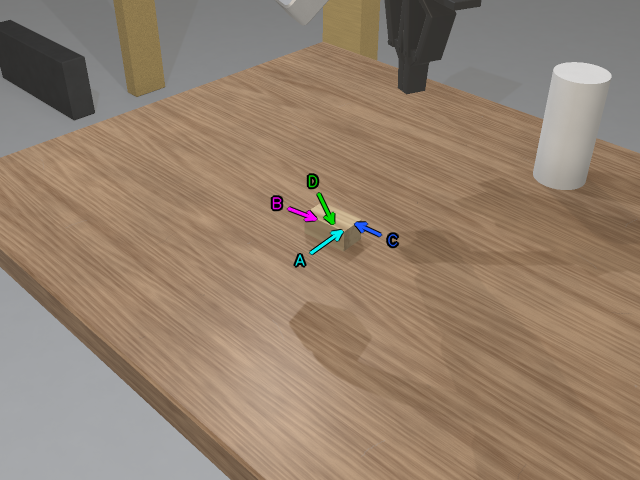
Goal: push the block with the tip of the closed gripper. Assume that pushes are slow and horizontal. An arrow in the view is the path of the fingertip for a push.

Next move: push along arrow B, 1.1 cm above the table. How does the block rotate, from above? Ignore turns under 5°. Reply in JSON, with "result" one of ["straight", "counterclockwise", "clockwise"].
{"result": "straight"}
